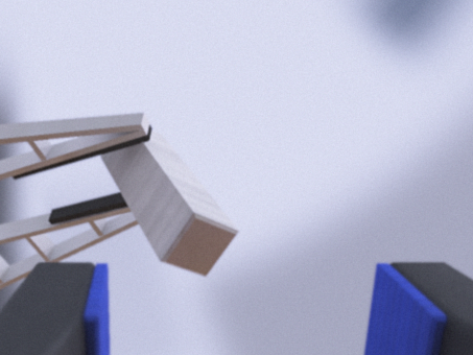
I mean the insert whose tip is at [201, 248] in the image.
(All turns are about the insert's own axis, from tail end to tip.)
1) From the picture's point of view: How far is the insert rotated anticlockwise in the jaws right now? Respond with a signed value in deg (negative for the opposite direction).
29.8

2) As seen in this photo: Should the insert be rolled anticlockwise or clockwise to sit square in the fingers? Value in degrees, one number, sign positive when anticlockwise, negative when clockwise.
-29.8

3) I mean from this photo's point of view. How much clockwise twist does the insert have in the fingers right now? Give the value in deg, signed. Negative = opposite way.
-29.8

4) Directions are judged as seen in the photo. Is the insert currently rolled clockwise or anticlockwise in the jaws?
anticlockwise
